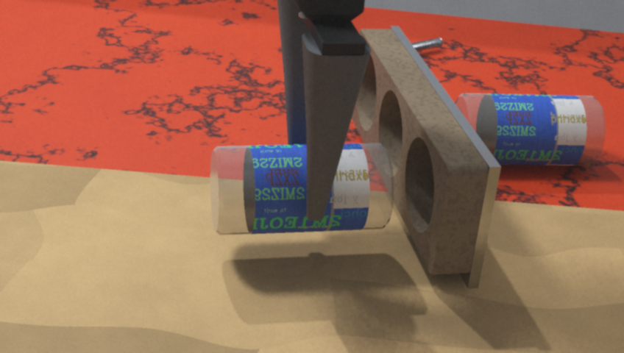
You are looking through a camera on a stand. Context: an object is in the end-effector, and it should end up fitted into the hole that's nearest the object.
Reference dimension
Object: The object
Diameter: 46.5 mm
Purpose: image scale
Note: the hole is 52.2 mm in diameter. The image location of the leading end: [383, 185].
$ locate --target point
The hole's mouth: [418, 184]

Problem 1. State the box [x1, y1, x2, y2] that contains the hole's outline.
[405, 137, 434, 232]
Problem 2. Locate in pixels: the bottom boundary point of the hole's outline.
[420, 232]
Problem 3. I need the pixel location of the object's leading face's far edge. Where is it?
[373, 186]
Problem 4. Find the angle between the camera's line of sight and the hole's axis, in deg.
72°
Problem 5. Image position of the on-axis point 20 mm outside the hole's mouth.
[383, 185]
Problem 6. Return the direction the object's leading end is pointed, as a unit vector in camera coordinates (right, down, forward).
[0.98, -0.03, 0.20]
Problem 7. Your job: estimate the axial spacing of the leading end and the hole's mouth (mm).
20.7 mm
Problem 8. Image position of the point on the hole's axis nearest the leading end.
[382, 185]
